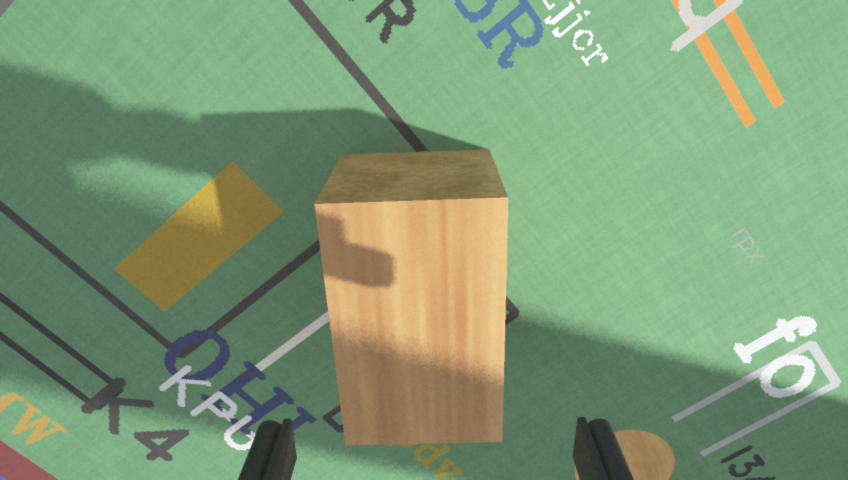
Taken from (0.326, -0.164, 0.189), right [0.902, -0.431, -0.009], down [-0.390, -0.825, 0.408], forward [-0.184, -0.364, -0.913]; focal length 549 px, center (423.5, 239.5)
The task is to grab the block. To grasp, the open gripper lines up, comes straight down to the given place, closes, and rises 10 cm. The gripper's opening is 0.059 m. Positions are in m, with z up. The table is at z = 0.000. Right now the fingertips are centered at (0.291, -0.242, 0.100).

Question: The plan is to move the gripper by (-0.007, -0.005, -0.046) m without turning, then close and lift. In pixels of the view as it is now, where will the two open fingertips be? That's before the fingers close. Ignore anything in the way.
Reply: (317, 341) and (519, 339)

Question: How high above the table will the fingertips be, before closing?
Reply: 0.054 m

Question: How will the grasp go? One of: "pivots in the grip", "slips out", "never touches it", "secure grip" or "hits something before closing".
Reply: never touches it
